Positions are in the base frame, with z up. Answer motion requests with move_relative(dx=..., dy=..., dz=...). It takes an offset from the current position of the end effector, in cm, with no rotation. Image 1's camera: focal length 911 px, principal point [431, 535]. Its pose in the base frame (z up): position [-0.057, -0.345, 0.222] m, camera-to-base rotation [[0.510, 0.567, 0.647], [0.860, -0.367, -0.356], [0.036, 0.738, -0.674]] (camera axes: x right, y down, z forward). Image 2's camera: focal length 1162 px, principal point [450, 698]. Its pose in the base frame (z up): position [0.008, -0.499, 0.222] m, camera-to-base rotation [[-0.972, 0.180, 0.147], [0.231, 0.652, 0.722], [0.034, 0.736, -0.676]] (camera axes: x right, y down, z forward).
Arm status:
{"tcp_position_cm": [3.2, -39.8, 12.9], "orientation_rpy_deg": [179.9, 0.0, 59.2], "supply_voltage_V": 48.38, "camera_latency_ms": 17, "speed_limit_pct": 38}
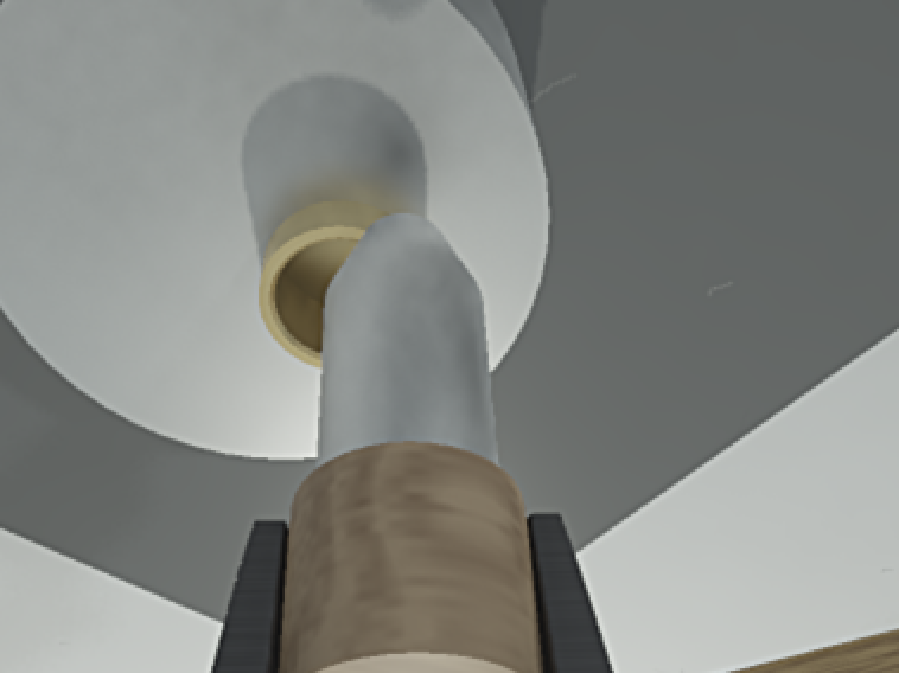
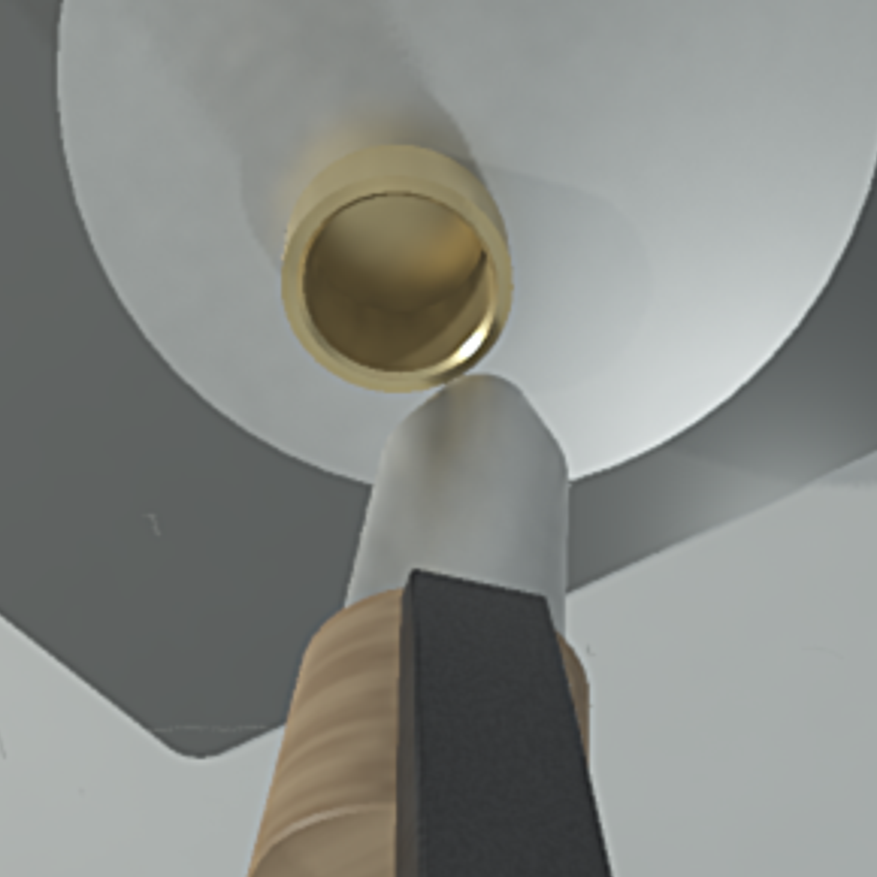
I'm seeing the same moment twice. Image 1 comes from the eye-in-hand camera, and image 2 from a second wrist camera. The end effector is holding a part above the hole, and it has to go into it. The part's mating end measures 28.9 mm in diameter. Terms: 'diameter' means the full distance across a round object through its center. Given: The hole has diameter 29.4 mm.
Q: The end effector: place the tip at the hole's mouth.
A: move_relative(dx=0.8, dy=-2.0, dz=-0.9)

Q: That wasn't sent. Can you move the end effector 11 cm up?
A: move_relative(dx=0.0, dy=0.0, dz=11.0)
